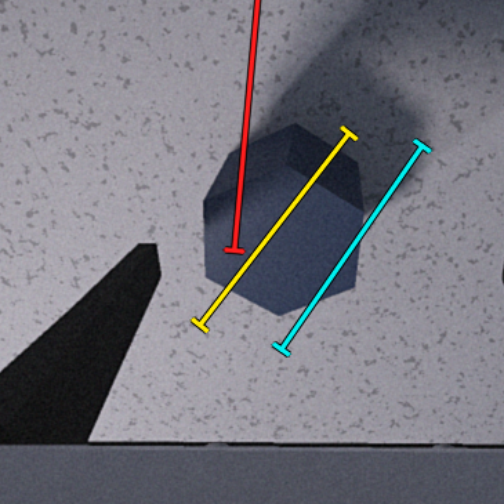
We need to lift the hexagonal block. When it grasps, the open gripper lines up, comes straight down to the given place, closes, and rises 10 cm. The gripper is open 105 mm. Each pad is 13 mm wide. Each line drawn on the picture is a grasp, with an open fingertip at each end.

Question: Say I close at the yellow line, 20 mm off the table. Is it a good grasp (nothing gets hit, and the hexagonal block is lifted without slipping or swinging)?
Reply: Yes.
